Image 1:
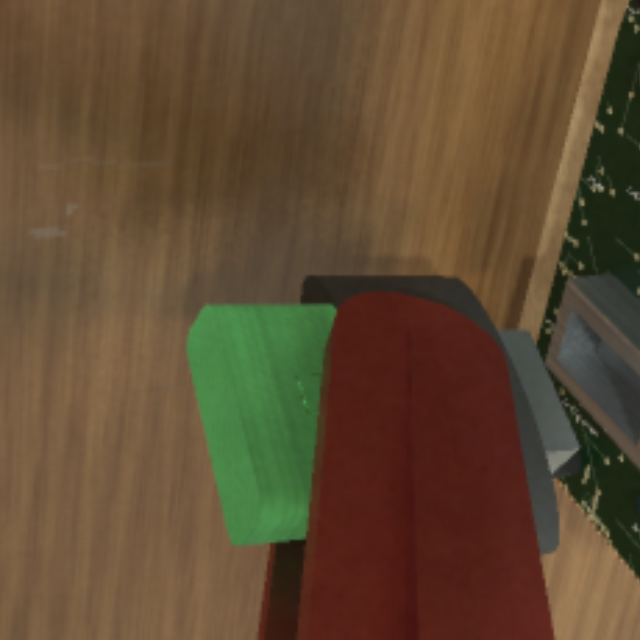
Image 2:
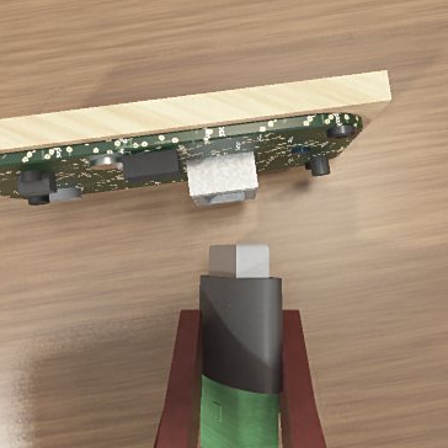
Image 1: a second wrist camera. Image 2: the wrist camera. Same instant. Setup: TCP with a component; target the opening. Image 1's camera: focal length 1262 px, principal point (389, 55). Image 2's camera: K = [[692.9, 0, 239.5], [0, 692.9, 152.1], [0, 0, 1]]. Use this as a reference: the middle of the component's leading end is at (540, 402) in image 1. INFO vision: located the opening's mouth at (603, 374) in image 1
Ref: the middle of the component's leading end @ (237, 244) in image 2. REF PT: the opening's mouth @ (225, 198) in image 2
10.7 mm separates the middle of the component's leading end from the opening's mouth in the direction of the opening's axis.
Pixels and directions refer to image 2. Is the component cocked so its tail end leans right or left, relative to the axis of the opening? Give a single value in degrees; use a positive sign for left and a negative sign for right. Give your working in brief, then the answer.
Tip at (237, 244)
30 mm back along its center line: (237, 386)
If it were straight, that would be at (255, 385)
The difference has a component of 18.1 px left
At about 4.68 px/mm, that's 18.1 / 4.68 = 3.9 mm
Its tail end leans asin(3.9 / 30) = 7° that way, so its tip points right
So: +7
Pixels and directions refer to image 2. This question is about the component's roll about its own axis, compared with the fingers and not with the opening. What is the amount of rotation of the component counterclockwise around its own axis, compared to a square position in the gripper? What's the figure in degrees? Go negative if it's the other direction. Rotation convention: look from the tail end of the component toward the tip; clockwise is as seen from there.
-22
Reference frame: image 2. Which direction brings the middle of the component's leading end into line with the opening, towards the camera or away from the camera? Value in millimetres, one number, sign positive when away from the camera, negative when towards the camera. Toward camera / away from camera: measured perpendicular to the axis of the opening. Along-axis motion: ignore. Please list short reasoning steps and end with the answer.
Image 2: tip at (237, 244), opening at (225, 198)
Image 1: tip at (540, 402), opening at (603, 374)
Let g be the gap along the axis, d the offset away from image 2's camera, and s the offset to the right in image 2
s ≈ 1.3 mm
In image 2 it looks 10.5 mm out along the axis: 1.0 g + 0.09 d = 10.5
In image 1 it looks 2.1 mm across the axis (down is positive): -0.68 d + 0.74 s = 2.1
Solving: g = 10.7 mm, d = -1.7 mm
So: +1.7
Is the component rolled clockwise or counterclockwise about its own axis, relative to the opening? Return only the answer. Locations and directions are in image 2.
clockwise
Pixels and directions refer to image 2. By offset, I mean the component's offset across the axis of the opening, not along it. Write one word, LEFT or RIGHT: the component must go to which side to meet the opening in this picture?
LEFT
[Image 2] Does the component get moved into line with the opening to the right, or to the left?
left
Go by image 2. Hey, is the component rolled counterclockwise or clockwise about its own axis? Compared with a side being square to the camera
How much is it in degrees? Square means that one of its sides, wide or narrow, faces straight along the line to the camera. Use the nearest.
22° clockwise
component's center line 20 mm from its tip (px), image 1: (407, 409)
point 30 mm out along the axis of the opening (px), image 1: (403, 409)
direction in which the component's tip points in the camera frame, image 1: [0.85, 0.10, 0.51]
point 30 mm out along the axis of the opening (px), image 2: (242, 334)
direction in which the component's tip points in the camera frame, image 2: [0.00, -0.99, 0.15]
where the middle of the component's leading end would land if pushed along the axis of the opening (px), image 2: (231, 196)
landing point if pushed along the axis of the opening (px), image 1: (607, 390)
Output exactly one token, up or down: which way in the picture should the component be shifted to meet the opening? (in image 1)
up
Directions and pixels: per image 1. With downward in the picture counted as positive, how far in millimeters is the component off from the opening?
+2.1 mm
